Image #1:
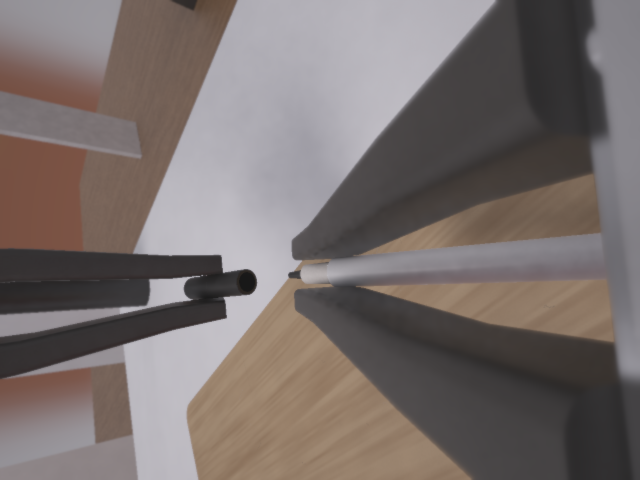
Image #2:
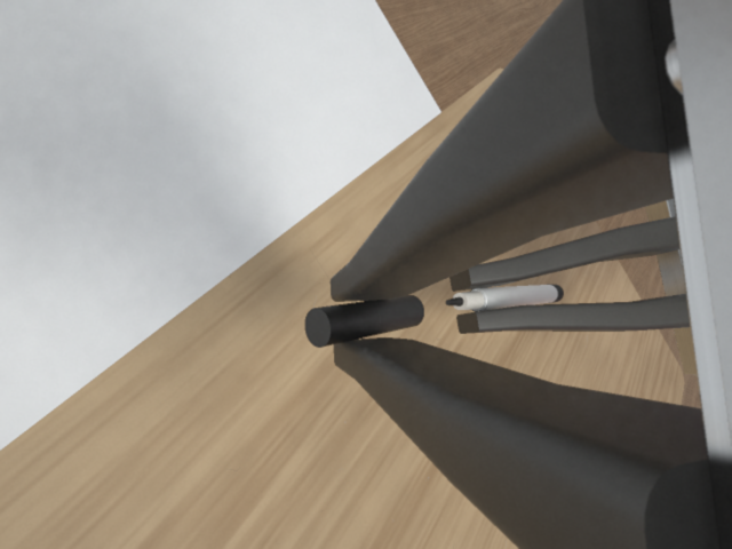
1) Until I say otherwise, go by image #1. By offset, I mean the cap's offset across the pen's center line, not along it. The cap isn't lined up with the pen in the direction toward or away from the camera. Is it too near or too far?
Too near

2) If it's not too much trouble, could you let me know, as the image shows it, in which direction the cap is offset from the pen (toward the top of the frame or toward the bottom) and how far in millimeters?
Toward the bottom of the frame, 2.0 mm

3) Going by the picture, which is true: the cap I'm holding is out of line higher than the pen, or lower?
lower

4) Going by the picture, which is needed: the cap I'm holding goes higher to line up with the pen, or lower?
higher

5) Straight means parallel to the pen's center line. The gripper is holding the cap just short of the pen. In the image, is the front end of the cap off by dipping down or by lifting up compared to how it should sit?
up

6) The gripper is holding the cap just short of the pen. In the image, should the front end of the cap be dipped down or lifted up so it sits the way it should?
down
